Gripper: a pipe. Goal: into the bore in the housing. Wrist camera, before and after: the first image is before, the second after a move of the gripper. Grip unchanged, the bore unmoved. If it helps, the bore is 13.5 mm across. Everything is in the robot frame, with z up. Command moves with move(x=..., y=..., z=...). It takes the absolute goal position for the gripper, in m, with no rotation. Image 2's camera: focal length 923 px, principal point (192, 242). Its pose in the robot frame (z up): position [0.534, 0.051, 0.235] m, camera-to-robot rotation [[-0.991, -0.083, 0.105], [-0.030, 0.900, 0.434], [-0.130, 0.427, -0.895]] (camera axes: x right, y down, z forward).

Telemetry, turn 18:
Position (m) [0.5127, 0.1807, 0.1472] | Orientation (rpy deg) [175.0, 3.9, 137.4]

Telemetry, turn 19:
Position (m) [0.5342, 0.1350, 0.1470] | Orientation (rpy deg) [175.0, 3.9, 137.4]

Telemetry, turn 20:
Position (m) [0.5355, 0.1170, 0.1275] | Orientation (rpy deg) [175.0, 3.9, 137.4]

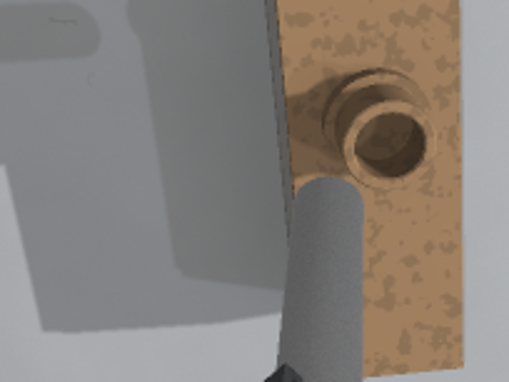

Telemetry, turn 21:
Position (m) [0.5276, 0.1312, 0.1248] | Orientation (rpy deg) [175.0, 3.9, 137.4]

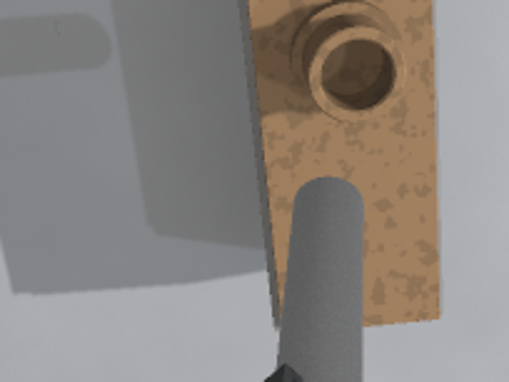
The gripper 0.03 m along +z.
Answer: move(x=0.5276, y=0.1312, z=0.1548)

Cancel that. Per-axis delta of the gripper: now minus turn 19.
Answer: [-0.0066, -0.0038, -0.0222]
